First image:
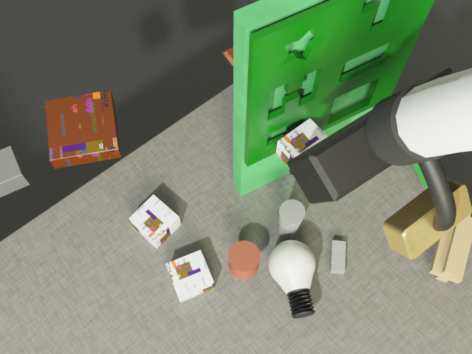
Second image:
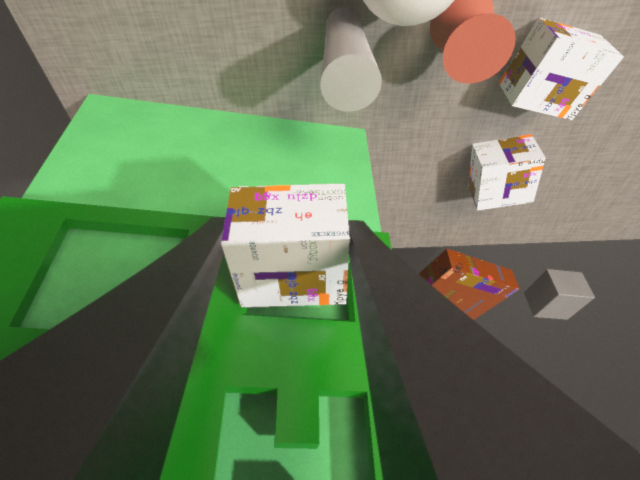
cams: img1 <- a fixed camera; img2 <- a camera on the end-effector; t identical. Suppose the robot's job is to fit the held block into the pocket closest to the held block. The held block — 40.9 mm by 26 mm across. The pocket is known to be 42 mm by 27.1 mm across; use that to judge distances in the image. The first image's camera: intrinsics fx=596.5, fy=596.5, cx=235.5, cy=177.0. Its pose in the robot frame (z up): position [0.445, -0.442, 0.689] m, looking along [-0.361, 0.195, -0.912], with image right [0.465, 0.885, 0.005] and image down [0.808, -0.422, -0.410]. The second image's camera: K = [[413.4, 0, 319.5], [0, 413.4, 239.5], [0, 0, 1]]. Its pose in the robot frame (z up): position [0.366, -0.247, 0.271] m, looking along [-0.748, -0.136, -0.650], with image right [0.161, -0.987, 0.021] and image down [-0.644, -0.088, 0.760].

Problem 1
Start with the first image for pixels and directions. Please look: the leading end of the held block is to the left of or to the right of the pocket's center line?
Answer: right

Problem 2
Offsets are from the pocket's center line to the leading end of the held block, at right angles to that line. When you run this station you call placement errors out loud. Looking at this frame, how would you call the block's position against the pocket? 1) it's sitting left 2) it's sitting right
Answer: 2

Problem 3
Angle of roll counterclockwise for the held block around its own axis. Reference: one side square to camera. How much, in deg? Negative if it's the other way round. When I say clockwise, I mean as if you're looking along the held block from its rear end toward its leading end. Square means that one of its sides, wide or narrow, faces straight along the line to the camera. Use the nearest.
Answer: -22.9

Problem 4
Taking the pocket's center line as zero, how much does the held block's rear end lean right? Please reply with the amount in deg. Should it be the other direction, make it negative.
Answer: +9.9

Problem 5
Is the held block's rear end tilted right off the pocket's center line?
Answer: yes
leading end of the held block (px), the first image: (292, 136)
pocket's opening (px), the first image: (287, 132)
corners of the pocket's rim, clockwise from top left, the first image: (269, 134), (307, 117), (304, 130), (267, 147)
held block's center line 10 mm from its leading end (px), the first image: (299, 143)
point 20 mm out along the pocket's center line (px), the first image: (297, 148)
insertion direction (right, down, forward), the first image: [-0.47, -0.81, 0.36]
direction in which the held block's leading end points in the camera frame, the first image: [-0.62, -0.72, 0.33]
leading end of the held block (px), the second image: (294, 278)
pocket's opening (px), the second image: (299, 286)
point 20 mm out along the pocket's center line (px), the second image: (306, 257)
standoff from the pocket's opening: 6 mm
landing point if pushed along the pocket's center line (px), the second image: (292, 286)
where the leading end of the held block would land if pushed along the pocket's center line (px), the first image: (289, 131)
